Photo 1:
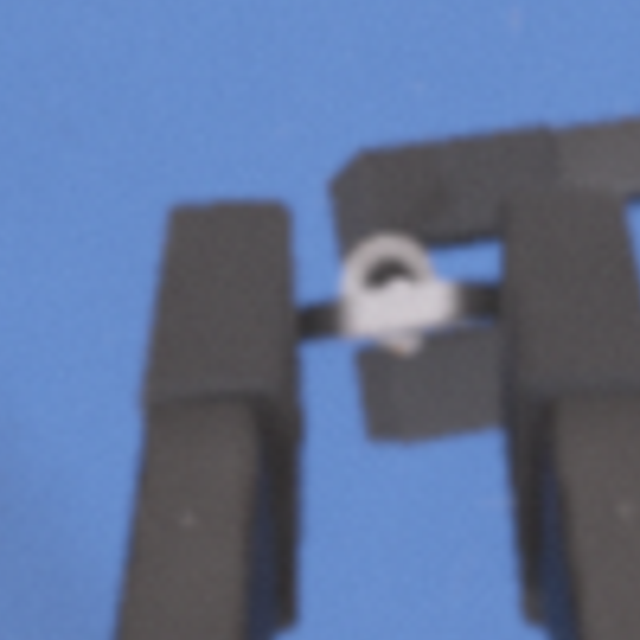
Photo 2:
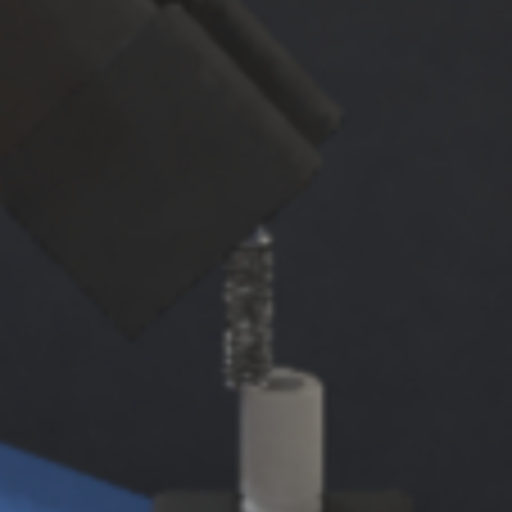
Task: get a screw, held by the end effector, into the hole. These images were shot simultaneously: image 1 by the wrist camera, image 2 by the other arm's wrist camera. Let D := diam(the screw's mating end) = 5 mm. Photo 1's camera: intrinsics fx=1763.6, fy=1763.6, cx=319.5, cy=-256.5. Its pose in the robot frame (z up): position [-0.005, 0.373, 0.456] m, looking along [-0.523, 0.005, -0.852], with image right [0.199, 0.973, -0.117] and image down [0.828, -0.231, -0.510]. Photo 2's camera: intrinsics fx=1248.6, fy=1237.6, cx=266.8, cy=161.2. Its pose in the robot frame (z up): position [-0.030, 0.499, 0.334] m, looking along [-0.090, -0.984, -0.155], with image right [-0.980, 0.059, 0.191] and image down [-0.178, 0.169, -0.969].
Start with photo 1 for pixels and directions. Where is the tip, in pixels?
(399, 324)

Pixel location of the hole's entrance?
(389, 284)

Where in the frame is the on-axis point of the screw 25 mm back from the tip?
(399, 310)

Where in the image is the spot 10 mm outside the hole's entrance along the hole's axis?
(385, 280)

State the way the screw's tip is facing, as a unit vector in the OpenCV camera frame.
[0.04, 0.35, 0.93]

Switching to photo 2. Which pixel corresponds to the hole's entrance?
(280, 383)

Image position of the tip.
(247, 382)

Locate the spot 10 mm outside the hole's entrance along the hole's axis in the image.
(279, 295)

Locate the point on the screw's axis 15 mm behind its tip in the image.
(248, 251)

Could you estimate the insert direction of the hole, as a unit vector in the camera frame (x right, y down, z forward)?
[0.01, 0.99, 0.17]

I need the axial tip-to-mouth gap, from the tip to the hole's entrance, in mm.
0 mm

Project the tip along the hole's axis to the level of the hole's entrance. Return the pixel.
(247, 384)

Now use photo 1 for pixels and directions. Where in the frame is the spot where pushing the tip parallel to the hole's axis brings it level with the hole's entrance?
(399, 325)

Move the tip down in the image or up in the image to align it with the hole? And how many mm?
Up, 4 mm

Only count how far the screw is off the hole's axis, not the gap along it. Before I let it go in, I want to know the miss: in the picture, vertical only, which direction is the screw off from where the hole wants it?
Down

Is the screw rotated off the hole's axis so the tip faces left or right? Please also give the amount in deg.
Left, 2°

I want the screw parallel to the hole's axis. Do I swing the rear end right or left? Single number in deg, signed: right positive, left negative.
-2

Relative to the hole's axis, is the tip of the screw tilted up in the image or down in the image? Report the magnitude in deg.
Down, 1°

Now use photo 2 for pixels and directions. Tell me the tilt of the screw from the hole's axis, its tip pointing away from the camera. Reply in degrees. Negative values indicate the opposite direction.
2
